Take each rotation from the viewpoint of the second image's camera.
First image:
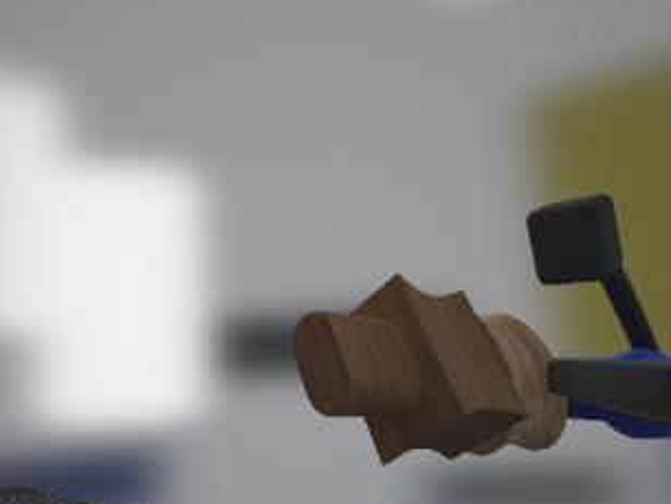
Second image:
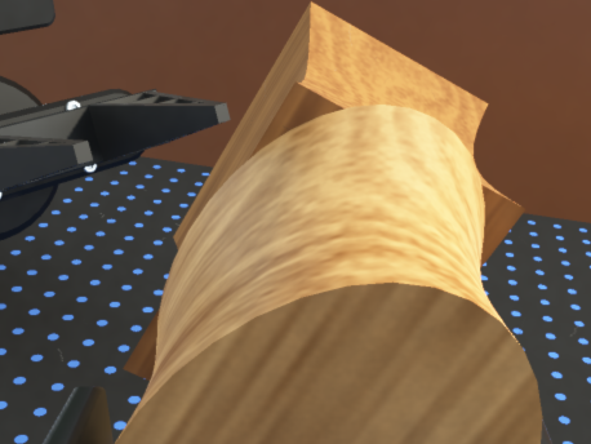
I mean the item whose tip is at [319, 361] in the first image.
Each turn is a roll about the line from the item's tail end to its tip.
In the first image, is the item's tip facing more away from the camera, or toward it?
Toward
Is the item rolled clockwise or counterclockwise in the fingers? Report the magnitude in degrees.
Clockwise, 31°
